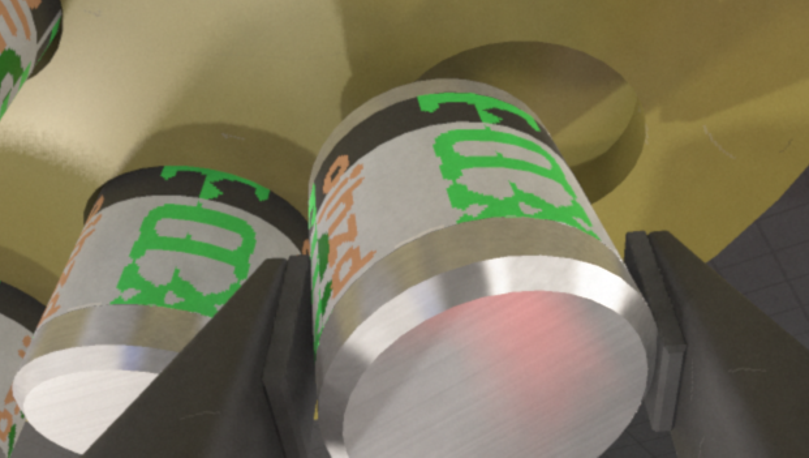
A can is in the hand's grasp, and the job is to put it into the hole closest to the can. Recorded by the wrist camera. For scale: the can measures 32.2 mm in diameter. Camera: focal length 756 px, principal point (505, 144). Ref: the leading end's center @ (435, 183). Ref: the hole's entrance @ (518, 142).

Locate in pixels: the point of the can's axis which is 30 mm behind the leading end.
(485, 353)
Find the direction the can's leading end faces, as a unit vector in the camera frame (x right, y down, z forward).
[-0.24, -0.51, 0.82]
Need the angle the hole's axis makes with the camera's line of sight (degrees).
45°
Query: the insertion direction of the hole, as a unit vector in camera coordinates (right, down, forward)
[-0.03, -0.71, 0.70]
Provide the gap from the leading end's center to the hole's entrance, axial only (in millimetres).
6.0 mm
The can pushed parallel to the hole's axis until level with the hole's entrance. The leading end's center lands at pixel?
(436, 150)
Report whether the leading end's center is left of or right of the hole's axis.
left
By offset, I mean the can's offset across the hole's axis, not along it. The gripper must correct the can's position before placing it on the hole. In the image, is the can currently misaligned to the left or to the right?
To the left
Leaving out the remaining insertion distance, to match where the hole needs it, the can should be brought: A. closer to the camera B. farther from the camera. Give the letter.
A
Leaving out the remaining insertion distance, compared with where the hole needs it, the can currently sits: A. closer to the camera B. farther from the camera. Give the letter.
B
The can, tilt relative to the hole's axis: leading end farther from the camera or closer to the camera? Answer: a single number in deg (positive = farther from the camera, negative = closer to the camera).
14
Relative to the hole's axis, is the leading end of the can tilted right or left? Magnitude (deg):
left, 12°
